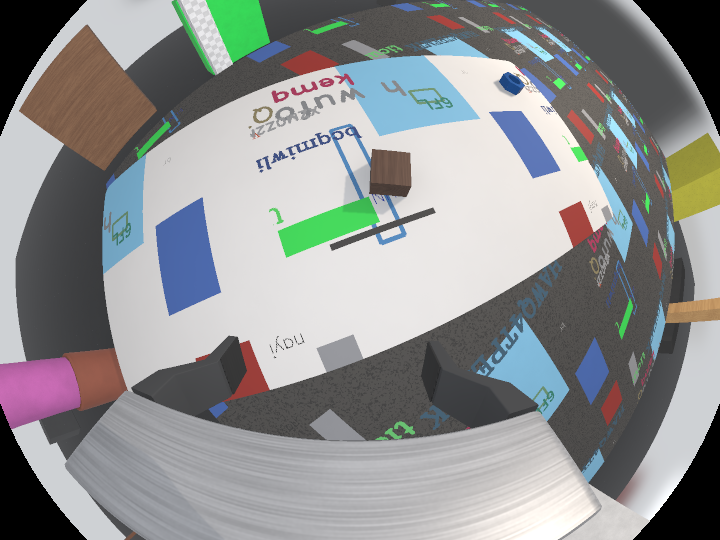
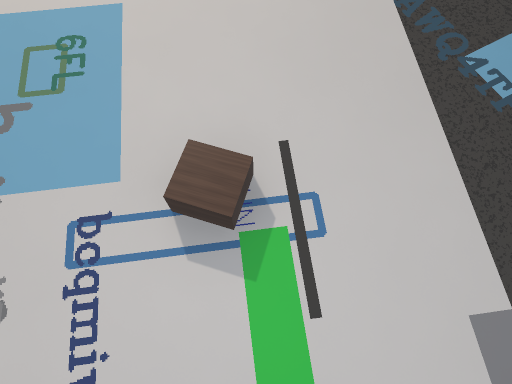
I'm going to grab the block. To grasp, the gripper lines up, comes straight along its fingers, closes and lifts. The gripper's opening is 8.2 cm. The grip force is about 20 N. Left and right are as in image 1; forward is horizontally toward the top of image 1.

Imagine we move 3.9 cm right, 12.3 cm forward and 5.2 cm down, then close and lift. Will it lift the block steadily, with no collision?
No.

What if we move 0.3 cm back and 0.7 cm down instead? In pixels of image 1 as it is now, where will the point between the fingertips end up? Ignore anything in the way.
(331, 364)

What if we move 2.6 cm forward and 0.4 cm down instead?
(330, 301)
